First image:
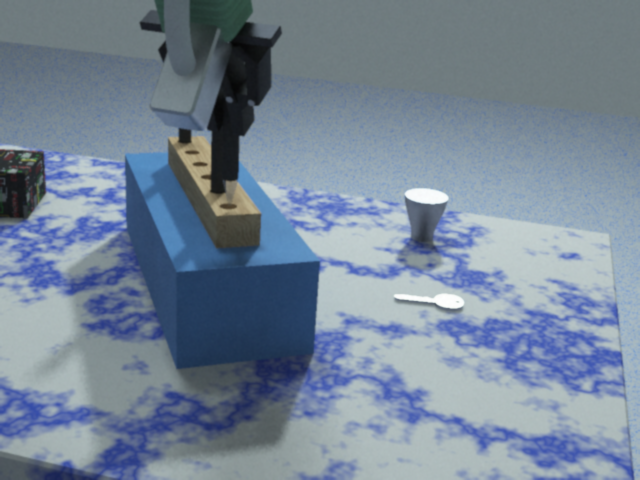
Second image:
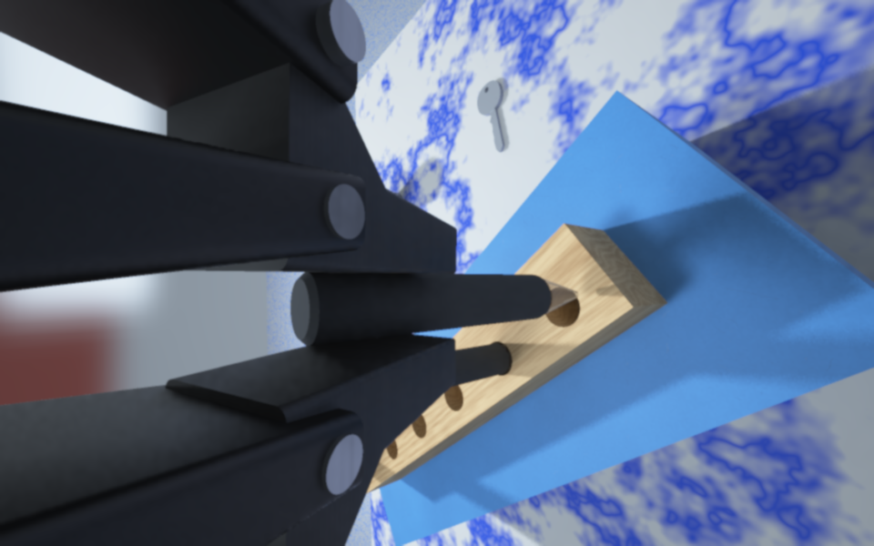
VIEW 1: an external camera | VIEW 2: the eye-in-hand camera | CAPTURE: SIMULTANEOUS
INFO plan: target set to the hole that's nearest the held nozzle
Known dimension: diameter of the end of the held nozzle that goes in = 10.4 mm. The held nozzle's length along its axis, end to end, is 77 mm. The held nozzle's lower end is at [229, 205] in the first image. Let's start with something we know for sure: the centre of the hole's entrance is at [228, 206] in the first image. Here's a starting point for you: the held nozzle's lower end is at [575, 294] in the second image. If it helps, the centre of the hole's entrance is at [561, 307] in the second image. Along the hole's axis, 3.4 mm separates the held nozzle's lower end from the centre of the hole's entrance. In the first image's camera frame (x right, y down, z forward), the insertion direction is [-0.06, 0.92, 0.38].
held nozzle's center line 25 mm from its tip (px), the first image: [230, 170]
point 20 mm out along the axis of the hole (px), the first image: [228, 178]
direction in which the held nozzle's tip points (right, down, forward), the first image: [-0.06, 0.92, 0.38]
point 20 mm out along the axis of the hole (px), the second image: [519, 310]
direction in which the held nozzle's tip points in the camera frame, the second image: [0.79, 0.01, 0.62]
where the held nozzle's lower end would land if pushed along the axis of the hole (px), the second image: [581, 294]
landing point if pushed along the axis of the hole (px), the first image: [229, 210]
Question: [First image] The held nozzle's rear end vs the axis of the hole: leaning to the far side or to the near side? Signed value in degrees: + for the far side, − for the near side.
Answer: 0
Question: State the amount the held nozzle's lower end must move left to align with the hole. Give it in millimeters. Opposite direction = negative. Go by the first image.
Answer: 1.0
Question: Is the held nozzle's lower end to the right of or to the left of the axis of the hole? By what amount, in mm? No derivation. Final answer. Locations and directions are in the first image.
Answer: 1.0 mm right
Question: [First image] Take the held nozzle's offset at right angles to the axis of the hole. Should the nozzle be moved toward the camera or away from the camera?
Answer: away from the camera
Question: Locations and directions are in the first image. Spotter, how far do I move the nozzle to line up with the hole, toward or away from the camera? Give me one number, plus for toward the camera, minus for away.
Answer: -7.7 mm
